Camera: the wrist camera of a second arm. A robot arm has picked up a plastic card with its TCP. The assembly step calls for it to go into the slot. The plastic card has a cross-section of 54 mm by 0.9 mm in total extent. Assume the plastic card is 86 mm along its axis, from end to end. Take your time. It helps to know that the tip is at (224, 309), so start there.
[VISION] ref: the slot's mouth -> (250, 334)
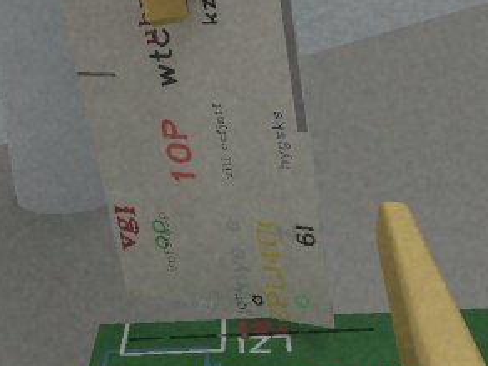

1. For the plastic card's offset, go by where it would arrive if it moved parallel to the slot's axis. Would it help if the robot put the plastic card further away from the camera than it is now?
No

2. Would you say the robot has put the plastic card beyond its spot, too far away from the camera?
Yes

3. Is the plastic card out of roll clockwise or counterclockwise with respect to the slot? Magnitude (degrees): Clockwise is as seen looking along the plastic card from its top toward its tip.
clockwise, 31 degrees
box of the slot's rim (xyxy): [133, 327, 369, 340]
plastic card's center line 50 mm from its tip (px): (185, 95)
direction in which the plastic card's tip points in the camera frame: [0.16, 0.90, 0.40]
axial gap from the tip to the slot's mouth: 5 mm
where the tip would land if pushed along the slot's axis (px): (225, 328)
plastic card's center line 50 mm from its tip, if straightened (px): (209, 93)
